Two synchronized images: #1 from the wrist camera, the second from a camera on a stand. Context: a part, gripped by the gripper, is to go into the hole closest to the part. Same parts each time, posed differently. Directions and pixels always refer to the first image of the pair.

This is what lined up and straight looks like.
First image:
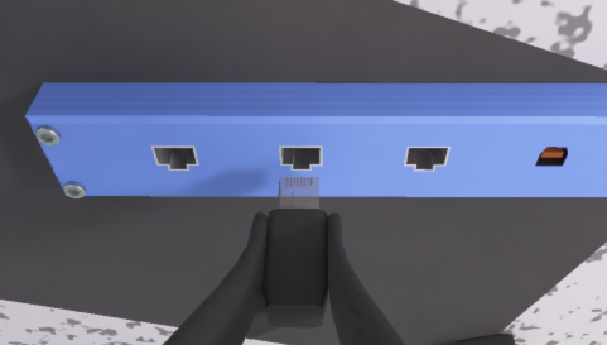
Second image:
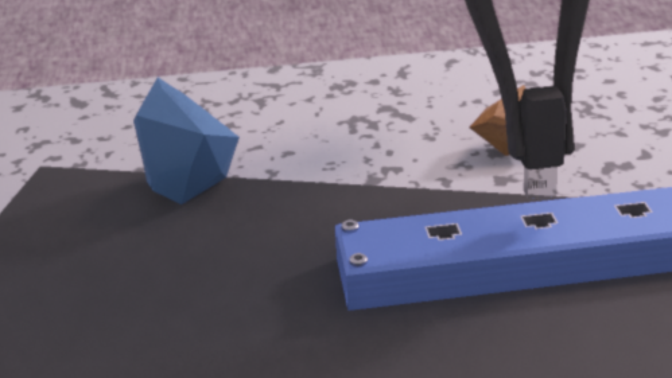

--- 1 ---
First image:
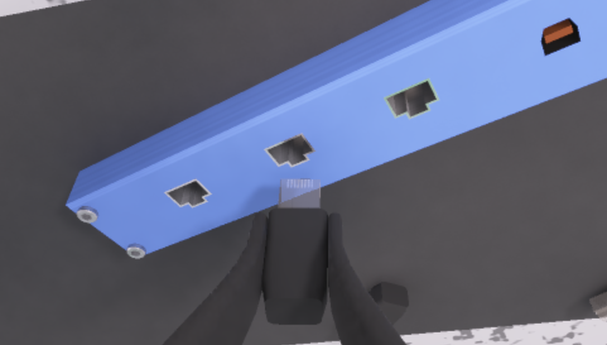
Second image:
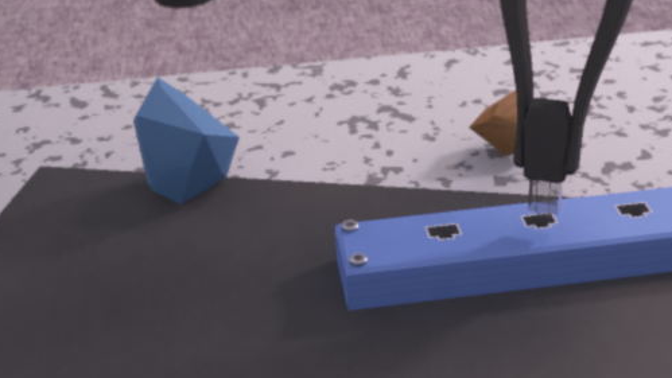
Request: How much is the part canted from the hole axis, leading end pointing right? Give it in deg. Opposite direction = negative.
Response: 1
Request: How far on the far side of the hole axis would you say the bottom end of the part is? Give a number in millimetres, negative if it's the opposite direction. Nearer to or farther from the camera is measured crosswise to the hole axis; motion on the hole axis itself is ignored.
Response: 6
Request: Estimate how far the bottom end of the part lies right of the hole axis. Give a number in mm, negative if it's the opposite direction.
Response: 4
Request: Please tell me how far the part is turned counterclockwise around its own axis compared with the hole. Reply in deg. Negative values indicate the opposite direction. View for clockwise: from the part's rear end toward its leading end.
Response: -29
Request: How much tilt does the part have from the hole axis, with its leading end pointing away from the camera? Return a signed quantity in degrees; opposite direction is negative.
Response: 4
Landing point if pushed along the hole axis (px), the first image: (301, 165)
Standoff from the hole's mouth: 9 mm

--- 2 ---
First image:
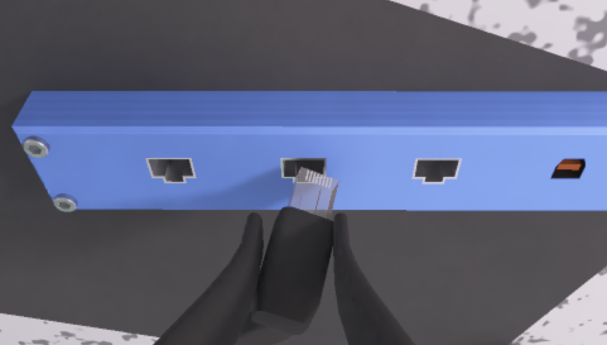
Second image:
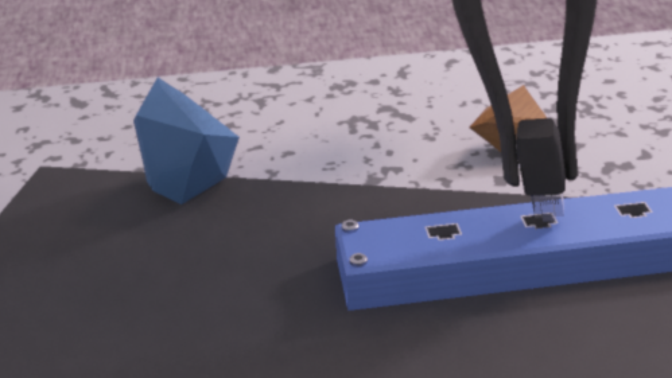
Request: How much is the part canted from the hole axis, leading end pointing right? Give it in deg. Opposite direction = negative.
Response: 12
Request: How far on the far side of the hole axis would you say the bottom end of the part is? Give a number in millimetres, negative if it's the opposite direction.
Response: 0
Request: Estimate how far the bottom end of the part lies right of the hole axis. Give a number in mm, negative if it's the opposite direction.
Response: 4
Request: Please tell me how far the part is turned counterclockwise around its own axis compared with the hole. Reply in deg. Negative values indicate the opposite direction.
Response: -18
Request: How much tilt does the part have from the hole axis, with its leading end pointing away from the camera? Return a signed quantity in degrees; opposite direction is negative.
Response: -11
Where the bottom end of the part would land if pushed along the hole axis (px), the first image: (317, 169)
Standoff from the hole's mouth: 4 mm
